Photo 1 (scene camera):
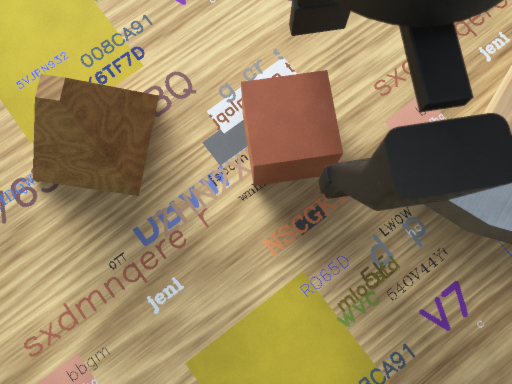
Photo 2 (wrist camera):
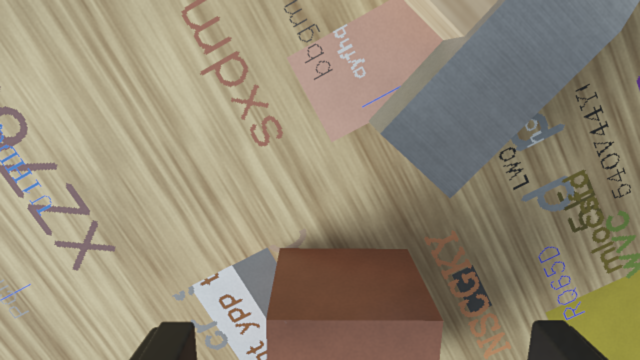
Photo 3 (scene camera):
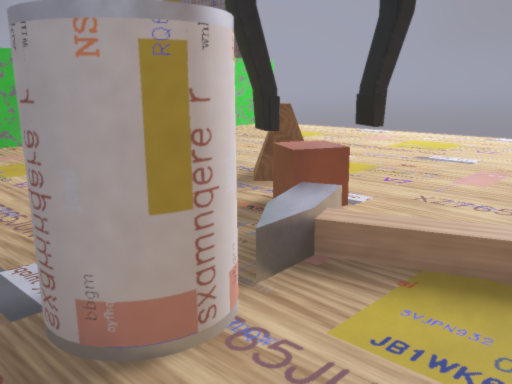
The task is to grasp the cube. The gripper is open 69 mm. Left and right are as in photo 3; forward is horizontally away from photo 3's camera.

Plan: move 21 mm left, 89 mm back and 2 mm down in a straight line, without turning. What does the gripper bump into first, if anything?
Nothing
